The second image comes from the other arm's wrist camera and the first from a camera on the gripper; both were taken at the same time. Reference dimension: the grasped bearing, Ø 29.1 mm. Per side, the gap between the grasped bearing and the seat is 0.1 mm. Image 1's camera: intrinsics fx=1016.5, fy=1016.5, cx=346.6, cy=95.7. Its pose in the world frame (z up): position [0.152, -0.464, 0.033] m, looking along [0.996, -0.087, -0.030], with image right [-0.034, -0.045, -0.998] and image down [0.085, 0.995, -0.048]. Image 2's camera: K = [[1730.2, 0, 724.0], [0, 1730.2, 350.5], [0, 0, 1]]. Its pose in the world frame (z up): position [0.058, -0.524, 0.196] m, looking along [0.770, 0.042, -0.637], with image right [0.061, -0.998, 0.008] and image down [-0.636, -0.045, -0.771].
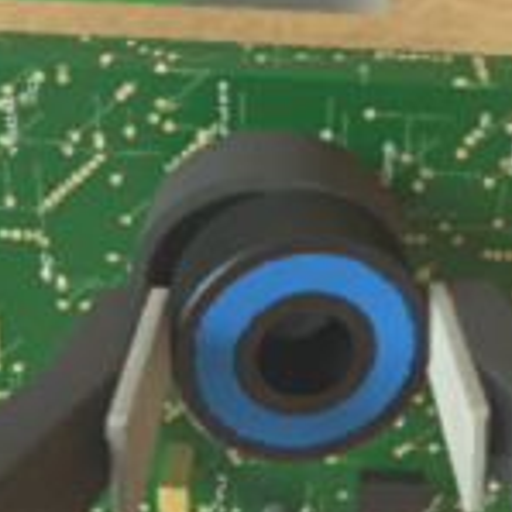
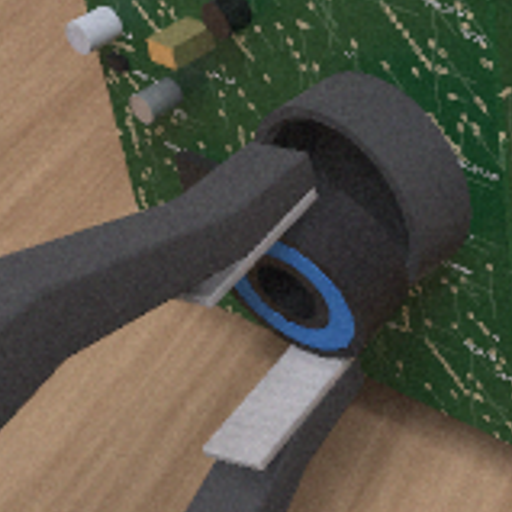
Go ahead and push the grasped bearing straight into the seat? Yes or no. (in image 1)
No. Tilt the grasped bearing's back end 9.6° left and 5.4° farther from the camera, pivoting on its leading end. Move the grasped bearing 2.8 mm left and 3.5 mm farther from the camera. Then slide it straight in.
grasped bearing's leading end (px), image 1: (291, 299)
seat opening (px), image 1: (268, 297)
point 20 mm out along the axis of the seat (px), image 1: (257, 408)
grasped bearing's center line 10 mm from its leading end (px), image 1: (303, 345)
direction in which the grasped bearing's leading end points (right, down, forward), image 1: [-0.18, -0.34, 0.92]
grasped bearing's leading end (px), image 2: (332, 243)
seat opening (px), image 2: (334, 206)
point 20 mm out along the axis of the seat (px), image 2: (243, 269)
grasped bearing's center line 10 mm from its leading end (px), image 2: (293, 285)
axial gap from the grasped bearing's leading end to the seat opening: 4.8 mm
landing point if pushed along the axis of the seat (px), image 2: (352, 228)
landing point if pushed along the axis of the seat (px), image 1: (293, 275)
